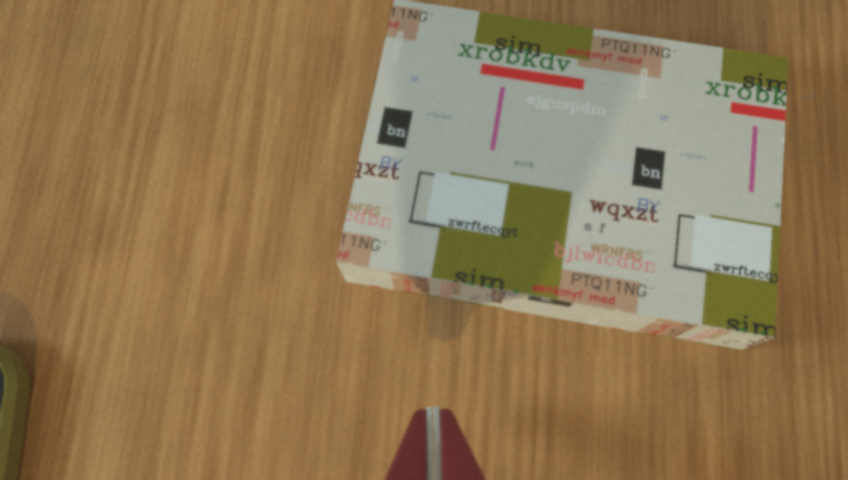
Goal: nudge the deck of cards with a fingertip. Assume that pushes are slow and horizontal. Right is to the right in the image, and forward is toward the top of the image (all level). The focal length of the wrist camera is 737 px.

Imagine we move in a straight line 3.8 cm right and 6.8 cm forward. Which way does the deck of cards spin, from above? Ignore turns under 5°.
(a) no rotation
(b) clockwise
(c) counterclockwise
a
